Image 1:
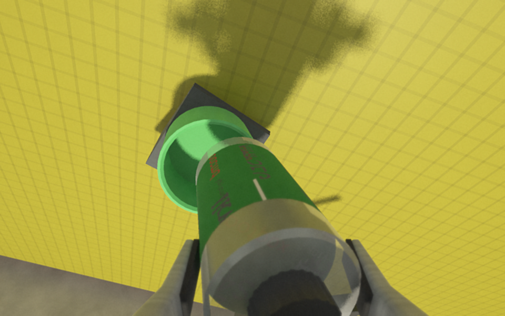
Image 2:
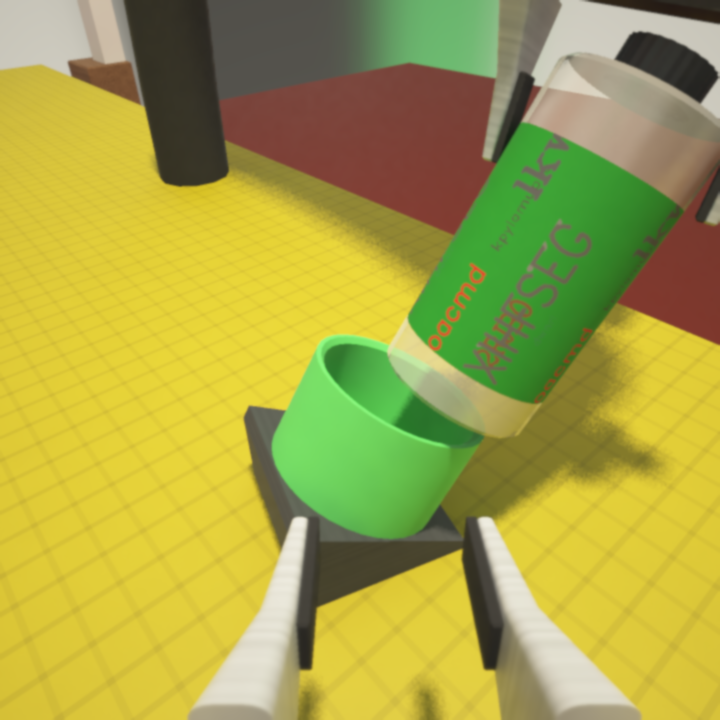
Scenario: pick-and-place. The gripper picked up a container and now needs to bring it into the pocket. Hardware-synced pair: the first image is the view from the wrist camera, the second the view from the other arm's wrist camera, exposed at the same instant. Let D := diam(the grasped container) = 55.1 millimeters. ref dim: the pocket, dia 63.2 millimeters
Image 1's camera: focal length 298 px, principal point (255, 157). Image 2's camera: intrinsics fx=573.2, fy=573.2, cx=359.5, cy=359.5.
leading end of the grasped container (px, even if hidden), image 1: (237, 176)
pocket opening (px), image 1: (211, 170)
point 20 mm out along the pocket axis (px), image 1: (212, 182)
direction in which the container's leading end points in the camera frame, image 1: [-0.21, -0.33, 0.92]
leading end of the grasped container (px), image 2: (452, 390)
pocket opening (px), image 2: (402, 386)
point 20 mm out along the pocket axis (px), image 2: (427, 341)
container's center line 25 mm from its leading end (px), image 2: (490, 333)
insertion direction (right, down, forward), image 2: [-0.43, 0.82, 0.38]
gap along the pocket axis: 10.2 mm
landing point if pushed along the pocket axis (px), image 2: (438, 412)
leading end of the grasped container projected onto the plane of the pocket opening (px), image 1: (236, 170)
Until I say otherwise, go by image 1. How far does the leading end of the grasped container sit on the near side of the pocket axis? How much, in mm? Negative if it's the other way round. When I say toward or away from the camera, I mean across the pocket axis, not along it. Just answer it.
-4.0
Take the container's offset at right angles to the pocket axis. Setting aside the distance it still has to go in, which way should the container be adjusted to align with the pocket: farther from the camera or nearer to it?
Nearer
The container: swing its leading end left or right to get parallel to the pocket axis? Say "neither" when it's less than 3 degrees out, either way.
neither
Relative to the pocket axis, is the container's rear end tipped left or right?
right
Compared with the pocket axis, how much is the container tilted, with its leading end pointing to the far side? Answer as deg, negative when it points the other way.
+1
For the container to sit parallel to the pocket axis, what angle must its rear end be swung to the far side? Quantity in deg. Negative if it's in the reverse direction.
+1
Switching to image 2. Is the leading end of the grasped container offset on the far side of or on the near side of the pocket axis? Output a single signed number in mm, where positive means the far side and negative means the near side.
-4.5
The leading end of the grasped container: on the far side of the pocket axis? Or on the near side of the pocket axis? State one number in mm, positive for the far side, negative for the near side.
-4.5
